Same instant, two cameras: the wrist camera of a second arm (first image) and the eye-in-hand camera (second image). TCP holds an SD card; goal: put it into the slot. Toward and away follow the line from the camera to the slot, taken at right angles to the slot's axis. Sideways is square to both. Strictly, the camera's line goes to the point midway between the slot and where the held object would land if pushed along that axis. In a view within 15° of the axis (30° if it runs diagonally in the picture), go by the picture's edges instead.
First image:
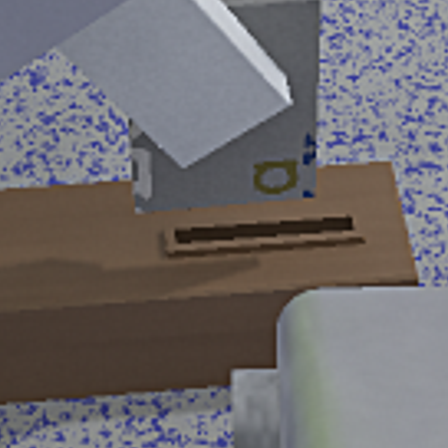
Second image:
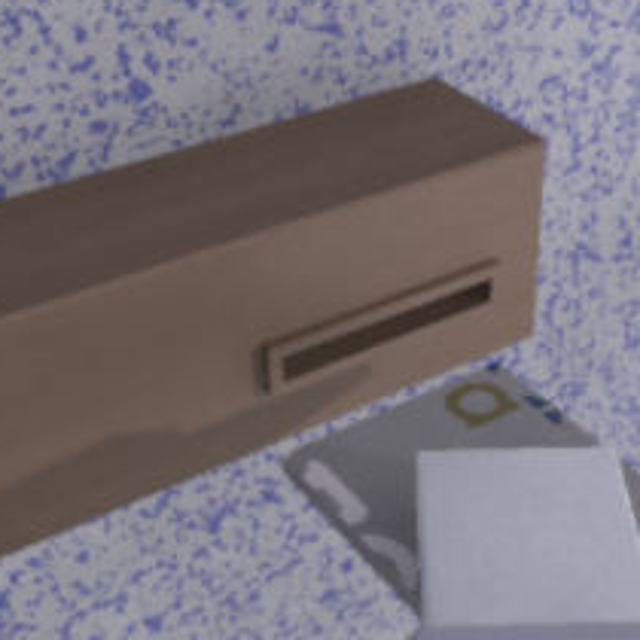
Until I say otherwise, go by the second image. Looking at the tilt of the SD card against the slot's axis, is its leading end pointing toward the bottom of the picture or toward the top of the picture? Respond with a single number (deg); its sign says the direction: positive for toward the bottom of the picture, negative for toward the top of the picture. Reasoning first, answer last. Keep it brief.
Leading end at x=393, y=413
10 mm back along its center line: x=457, y=472
If it were straight, that would be at x=457, y=471
The difference has a component of 0.5 px toward the bottom of the picture
At about 11.5 px/mm, that's 0.5 / 11.5 = 0.0 mm
Its tail end leans asin(0.0 / 10) = 0° that way
Answer: 0
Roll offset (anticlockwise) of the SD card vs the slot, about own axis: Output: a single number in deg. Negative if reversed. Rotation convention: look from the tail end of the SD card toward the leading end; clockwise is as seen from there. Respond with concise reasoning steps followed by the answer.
Across its leading end, its midline runs from x=281, y=462 to x=495, y=368
Matched to the slot, that would run from x=280, y=460 to x=495, y=370
So it's rolled about 1° anticlockwise
Answer: 1
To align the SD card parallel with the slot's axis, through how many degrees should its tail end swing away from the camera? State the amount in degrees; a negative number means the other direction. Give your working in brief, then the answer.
Leading end at x=393, y=413
10 mm back along its center line: x=457, y=472
If it were straight, that would be at x=457, y=471
The difference has a component of 0.0 px nearer to the camera
At about 6.98 px/mm, that's 0.0 / 6.98 = 0.0 mm
Its tail end leans asin(0.0 / 10) = 0° that way
Answer: 0
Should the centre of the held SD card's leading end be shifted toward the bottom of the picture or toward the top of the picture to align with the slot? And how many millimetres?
up, 6.1 mm
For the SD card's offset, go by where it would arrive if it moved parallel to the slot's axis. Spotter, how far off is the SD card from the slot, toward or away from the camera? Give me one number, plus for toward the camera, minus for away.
+1.4 mm
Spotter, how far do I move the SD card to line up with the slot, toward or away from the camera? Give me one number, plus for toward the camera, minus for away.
-1.4 mm
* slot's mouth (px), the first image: x=264, y=229
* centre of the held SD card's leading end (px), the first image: x=224, y=200
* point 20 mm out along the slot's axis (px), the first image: x=264, y=117
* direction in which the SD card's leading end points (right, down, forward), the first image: [-0.01, 0.61, 0.79]
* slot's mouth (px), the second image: x=391, y=328
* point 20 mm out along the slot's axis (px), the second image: x=520, y=434
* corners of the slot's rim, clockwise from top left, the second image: x=282, y=357, x=492, y=277, x=491, y=301, x=283, y=383
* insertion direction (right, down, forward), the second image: [-0.57, -0.41, 0.72]
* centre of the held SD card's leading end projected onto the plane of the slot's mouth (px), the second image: x=344, y=369
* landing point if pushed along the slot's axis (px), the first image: x=225, y=246
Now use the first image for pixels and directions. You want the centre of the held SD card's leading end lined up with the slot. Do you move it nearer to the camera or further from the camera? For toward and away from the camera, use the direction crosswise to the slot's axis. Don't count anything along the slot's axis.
further
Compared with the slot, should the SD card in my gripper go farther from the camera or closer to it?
It should go farther from the camera.
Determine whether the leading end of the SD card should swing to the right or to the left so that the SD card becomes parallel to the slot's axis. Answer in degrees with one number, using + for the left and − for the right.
0
